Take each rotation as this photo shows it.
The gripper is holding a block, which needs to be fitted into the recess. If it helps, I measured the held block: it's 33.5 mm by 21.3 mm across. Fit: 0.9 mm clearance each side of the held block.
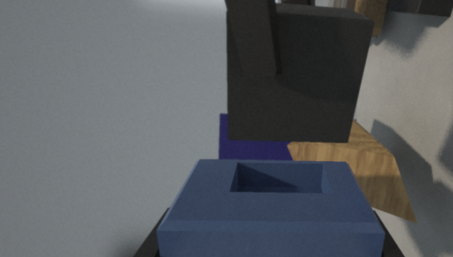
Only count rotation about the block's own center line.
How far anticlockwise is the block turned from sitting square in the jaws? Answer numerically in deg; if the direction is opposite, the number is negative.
26

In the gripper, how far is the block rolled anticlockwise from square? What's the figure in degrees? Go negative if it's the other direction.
26
